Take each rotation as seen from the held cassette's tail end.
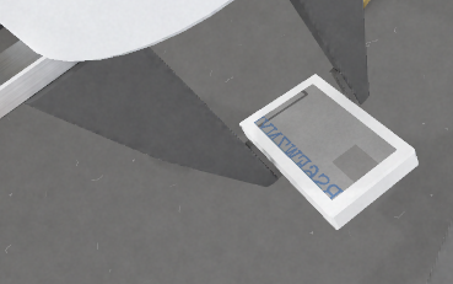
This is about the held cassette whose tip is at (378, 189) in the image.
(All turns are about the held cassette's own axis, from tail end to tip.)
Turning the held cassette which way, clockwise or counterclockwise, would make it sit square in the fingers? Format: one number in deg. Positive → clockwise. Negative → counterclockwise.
9
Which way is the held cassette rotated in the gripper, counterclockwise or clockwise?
counterclockwise
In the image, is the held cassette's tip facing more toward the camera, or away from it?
toward
